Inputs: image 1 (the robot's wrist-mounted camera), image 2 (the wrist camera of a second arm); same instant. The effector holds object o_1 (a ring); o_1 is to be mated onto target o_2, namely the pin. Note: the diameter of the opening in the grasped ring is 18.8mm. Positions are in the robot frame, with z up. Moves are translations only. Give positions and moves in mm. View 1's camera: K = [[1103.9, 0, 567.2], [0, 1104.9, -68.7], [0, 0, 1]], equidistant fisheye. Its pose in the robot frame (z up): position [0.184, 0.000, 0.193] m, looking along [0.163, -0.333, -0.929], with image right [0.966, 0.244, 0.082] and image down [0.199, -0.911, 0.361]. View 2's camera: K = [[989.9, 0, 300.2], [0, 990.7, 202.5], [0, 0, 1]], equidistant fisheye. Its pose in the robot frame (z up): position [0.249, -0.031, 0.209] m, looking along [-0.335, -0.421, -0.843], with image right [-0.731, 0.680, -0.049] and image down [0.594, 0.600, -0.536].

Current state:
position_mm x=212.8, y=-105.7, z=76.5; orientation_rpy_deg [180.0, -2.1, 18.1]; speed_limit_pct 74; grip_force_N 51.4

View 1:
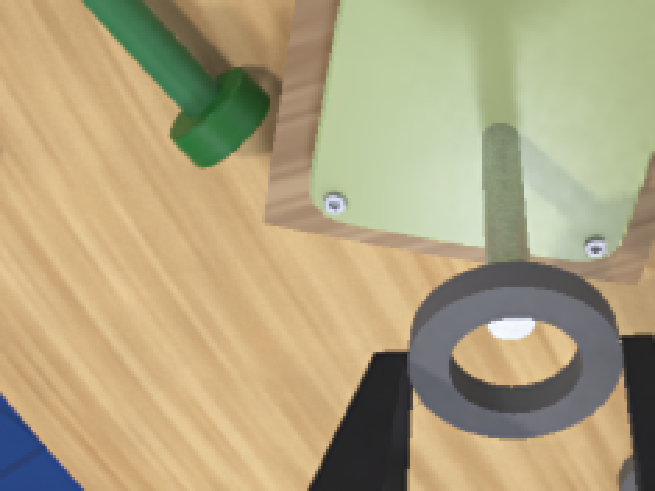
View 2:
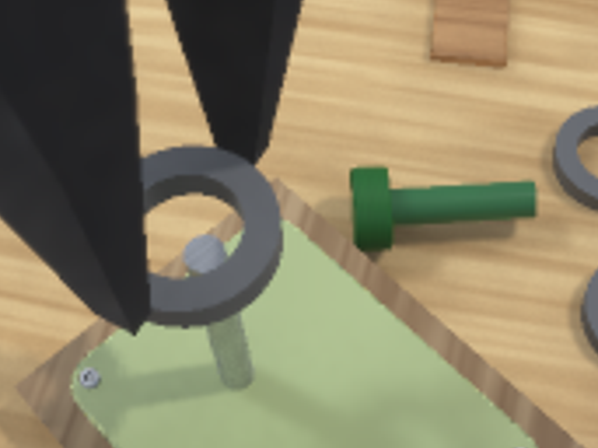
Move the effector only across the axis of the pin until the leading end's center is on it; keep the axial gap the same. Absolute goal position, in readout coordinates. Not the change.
x=211.9, y=-103.3, z=76.5
